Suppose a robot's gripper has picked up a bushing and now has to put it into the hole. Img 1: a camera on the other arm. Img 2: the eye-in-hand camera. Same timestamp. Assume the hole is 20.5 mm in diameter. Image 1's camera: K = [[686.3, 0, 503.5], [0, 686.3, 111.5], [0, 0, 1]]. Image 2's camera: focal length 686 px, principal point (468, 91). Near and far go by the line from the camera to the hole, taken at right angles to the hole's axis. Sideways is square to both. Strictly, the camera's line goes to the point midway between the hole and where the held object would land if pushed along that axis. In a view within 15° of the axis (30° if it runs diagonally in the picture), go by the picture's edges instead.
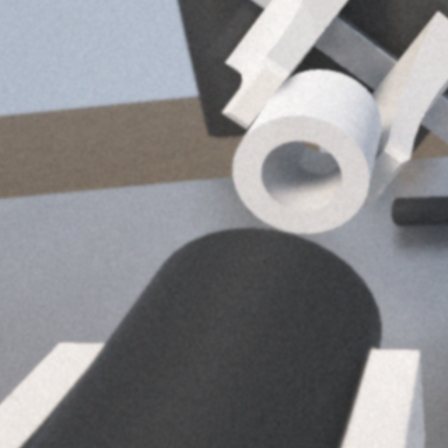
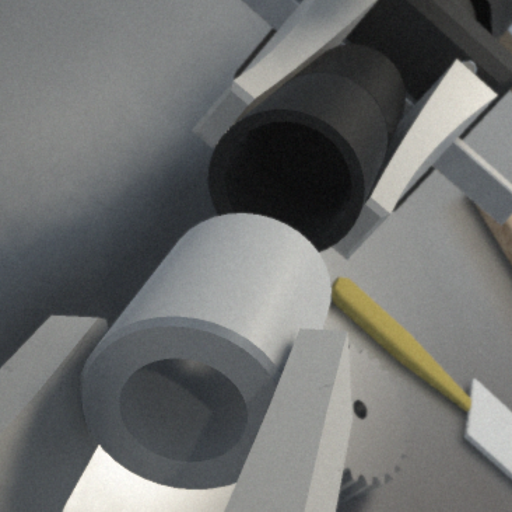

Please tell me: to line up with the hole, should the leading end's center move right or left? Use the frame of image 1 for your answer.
Right

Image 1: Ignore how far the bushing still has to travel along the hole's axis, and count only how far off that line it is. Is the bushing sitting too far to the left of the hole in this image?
Yes

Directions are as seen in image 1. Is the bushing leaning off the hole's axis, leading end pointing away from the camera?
No

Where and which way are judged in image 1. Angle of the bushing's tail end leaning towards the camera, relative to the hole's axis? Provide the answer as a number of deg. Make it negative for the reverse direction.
-3

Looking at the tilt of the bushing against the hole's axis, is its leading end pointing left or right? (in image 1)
Right

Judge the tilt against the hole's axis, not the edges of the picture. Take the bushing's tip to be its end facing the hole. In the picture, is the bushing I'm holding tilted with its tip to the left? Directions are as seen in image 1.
No

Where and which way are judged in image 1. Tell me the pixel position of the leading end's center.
(301, 176)

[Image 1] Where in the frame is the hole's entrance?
(266, 324)

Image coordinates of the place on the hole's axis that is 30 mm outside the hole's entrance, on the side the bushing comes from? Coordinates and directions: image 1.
(329, 182)

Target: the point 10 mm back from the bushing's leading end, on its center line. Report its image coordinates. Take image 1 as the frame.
(314, 146)

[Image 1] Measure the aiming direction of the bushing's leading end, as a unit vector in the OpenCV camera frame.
[0.07, 0.39, -0.92]

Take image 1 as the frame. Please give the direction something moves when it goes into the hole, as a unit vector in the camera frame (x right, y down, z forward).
[0.01, 0.42, -0.91]

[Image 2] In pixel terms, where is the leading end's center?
(248, 287)

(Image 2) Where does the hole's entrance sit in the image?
(286, 185)

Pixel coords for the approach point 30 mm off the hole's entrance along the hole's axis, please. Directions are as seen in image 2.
(213, 282)

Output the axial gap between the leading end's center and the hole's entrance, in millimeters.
29.0 mm

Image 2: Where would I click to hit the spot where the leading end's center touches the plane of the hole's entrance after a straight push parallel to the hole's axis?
(309, 192)

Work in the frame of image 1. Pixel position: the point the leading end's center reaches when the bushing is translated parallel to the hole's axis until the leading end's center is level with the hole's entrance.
(231, 312)

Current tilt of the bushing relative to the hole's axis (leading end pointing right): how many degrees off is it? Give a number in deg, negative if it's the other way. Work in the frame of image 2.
-1

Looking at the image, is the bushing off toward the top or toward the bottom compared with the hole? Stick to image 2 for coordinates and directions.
It's off toward the bottom of the image.
